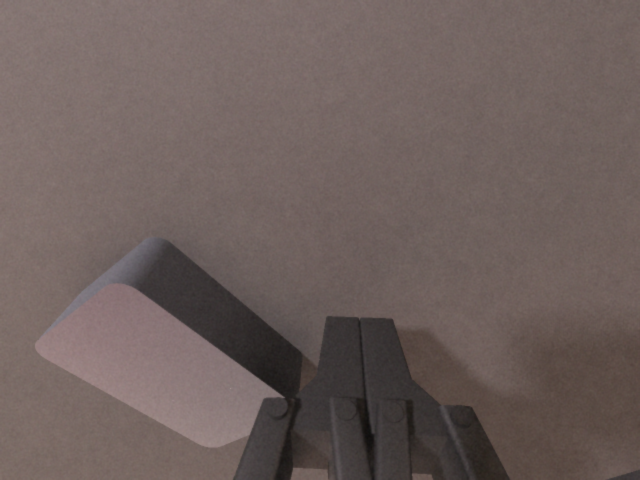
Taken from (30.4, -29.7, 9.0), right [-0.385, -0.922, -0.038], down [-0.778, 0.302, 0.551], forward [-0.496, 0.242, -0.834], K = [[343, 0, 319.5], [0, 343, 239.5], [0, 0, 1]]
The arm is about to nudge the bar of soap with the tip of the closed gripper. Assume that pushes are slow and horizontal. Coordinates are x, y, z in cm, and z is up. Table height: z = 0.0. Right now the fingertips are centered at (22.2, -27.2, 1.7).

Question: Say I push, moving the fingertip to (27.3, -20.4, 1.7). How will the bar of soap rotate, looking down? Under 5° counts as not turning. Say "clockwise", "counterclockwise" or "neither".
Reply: counterclockwise

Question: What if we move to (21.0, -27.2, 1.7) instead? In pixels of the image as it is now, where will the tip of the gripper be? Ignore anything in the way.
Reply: (367, 362)

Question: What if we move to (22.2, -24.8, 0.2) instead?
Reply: (291, 321)
